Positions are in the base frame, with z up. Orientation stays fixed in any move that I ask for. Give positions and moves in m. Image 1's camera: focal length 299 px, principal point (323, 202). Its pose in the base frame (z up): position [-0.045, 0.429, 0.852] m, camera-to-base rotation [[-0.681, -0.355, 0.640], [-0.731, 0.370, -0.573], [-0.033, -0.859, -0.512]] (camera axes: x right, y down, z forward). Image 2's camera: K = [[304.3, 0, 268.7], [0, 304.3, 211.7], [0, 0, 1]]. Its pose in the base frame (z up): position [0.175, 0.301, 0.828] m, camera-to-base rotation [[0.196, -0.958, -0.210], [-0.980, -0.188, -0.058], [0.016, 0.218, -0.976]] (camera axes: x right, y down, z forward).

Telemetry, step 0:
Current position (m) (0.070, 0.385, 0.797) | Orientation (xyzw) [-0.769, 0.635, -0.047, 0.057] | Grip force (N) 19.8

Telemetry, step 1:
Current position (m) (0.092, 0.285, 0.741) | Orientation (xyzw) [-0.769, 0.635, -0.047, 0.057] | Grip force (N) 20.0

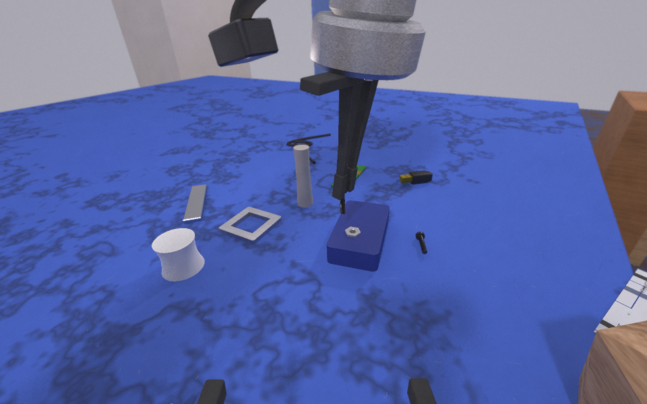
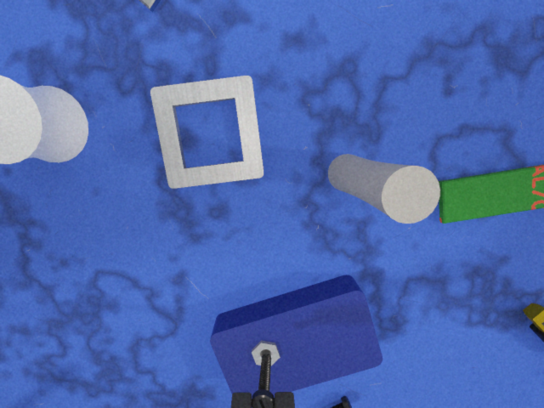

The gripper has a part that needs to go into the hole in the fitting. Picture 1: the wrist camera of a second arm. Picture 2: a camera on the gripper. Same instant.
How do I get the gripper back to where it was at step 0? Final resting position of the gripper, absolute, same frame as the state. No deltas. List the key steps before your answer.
Now at (0.092, 0.285, 0.741)
Move by (-0.022, 0.100, 0.056)
x: 0.092 - 0.022 = 0.070
y: 0.285 + 0.100 = 0.385
z: 0.741 + 0.056 = 0.797
Final answer: (0.070, 0.385, 0.797)
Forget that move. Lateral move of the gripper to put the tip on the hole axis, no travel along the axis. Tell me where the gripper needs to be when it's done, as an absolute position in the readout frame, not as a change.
(0.083, 0.283, 0.741)
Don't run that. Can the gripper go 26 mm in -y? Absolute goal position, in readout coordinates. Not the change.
(0.092, 0.259, 0.741)
